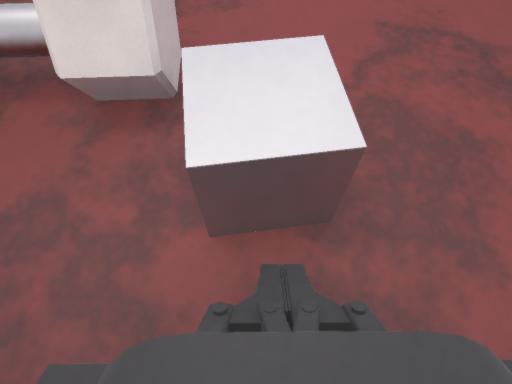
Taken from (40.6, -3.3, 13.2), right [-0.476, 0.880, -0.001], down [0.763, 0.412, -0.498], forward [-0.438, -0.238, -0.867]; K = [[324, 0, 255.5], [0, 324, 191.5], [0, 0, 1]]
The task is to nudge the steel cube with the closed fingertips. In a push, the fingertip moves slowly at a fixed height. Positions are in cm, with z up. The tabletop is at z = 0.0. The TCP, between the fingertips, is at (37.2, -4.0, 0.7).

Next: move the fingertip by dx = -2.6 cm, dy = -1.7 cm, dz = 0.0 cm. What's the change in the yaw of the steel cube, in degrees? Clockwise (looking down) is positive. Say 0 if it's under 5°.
0

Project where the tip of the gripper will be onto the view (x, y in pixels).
(272, 206)
